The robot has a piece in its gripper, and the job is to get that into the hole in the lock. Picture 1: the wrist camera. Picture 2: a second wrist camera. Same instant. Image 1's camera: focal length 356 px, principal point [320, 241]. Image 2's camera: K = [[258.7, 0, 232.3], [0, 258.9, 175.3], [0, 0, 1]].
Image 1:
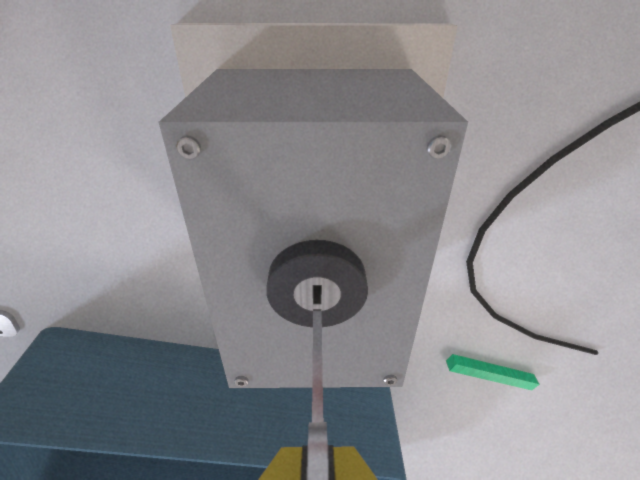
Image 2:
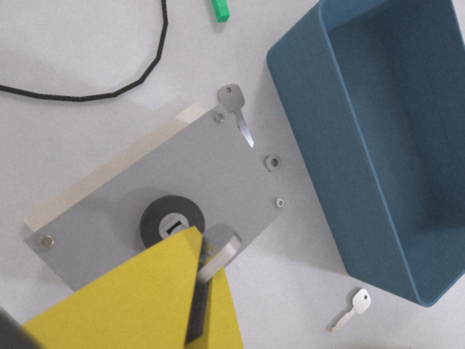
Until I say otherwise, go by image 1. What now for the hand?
It's lined up and straight, so slide it straight in.
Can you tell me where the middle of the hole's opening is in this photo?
[317, 294]
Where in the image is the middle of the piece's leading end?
[317, 311]
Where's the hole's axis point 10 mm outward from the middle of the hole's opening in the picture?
[317, 322]
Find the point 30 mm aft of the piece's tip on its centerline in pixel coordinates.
[317, 427]
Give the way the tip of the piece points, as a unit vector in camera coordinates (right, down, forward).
[-0.01, -0.60, 0.80]
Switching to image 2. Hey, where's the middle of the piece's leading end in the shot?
[176, 229]
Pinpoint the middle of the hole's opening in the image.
[174, 227]
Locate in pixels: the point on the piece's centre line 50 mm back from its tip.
[213, 263]
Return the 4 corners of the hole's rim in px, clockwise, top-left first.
[165, 231], [179, 220], [182, 224], [169, 235]
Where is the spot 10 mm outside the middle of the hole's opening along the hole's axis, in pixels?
[178, 231]
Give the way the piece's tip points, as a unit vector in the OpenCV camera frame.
[-0.38, 0.04, 0.93]
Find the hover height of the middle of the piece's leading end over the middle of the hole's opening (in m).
0.006 m
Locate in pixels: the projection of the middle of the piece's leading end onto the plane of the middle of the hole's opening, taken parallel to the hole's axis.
[174, 227]
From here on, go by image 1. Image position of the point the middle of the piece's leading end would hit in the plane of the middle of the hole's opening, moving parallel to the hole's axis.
[317, 294]
